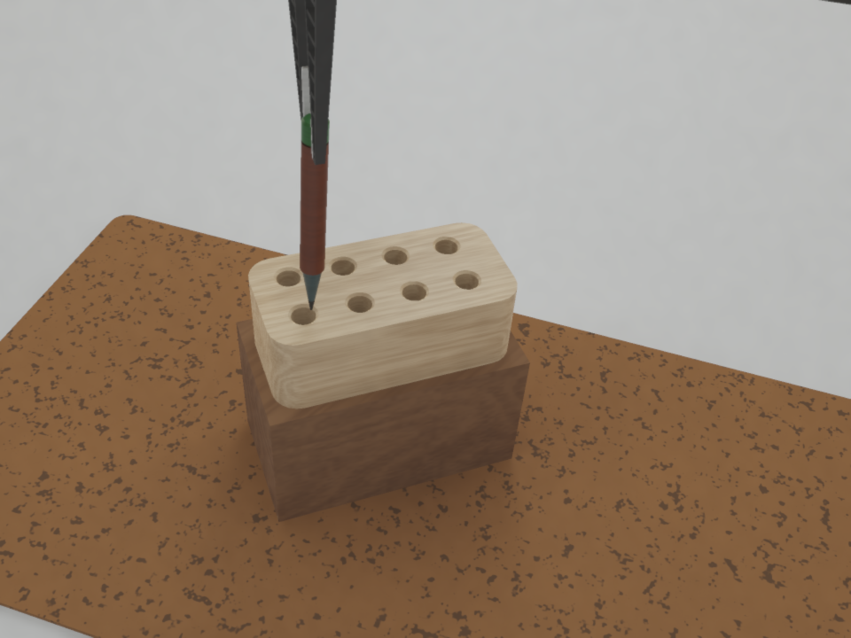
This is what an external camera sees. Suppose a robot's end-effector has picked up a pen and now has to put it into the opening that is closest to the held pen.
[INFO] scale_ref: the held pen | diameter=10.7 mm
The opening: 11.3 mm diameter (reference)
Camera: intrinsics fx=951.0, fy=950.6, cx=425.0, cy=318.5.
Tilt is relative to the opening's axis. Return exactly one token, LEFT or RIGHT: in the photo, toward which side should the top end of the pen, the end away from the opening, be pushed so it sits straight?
LEFT
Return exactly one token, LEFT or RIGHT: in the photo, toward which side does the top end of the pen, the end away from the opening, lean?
RIGHT
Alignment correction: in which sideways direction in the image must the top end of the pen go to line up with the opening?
Left
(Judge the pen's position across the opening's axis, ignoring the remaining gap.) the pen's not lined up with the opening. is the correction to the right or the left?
to the left
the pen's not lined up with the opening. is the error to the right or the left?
to the right
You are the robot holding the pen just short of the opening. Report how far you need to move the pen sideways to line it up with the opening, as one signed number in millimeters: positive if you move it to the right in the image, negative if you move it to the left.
-3.6 mm
